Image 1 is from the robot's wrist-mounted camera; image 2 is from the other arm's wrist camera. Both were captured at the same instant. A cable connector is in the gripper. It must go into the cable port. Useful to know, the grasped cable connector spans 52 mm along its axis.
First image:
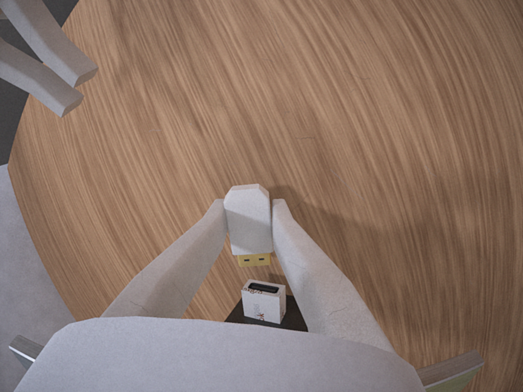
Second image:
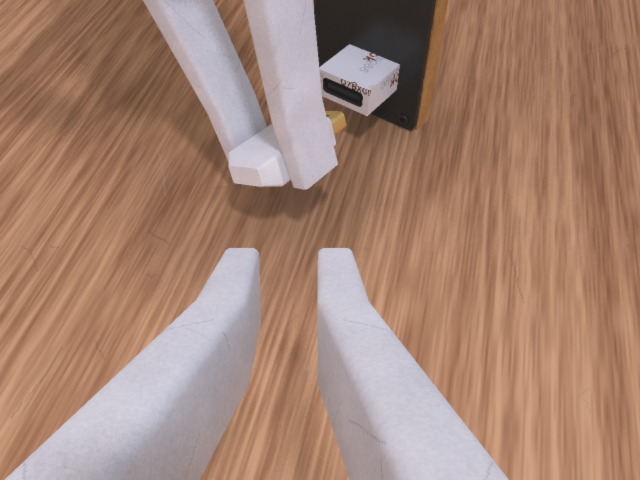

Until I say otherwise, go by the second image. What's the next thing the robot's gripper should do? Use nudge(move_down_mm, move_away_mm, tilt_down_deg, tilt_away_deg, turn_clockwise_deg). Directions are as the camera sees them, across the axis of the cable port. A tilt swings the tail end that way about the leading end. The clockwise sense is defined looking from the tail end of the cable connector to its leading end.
nudge(-4.0, 2.6, 3, 4, 22)
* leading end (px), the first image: (255, 262)
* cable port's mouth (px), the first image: (263, 287)
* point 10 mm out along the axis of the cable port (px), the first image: (262, 276)
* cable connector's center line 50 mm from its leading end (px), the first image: (245, 191)
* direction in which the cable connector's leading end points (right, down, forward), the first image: [0.09, 0.92, 0.38]
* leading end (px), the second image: (325, 118)
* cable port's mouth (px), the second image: (342, 92)
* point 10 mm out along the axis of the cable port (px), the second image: (329, 103)
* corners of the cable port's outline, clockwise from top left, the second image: (323, 76), (363, 93), (362, 108), (322, 90)
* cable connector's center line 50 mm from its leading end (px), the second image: (249, 173)
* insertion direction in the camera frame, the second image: [0.58, -0.59, 0.56]
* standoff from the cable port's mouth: 19.5 mm
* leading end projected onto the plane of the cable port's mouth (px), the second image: (351, 96)
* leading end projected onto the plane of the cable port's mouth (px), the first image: (257, 286)
